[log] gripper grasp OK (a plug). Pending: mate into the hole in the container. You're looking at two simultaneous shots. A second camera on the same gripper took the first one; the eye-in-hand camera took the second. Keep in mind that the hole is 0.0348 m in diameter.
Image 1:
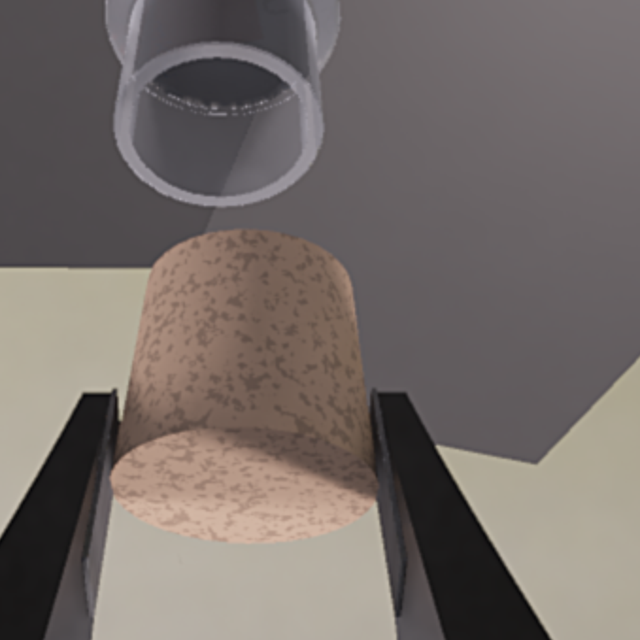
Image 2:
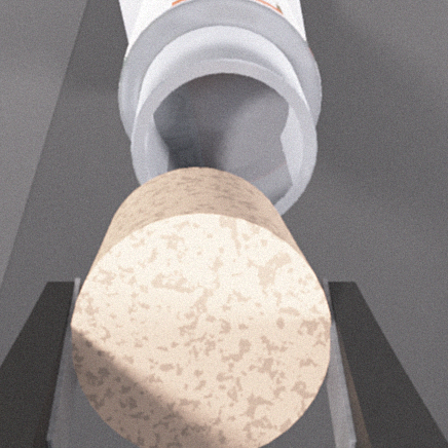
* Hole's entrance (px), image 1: x=218, y=131
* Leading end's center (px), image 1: x=249, y=293
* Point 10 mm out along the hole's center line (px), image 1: x=217, y=164
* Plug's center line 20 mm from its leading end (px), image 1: x=246, y=409
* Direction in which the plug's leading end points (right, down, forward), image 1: [0.02, -0.74, 0.68]
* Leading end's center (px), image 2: x=196, y=258
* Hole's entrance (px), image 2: x=224, y=149
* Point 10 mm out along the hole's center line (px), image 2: x=225, y=165
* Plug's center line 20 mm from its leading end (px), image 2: x=199, y=304
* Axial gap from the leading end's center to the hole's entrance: 45 mm
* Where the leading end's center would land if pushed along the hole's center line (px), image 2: x=197, y=164
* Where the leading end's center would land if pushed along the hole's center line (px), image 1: x=249, y=117
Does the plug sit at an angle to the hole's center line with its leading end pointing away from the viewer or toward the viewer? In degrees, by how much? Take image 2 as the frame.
Away, 6.5 deg
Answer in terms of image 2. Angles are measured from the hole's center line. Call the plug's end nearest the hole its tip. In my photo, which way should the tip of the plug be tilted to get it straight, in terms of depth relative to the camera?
Toward the camera
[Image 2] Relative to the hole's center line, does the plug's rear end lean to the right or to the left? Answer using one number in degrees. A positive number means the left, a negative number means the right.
-1.5
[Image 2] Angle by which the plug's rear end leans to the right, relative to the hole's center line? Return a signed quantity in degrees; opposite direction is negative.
1.5
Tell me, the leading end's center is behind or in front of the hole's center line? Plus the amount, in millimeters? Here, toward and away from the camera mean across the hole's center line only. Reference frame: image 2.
Behind, 3 mm
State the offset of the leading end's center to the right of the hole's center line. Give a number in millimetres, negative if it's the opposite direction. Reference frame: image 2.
-6
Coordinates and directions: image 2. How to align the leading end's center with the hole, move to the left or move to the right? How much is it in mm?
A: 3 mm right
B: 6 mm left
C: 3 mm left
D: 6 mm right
D
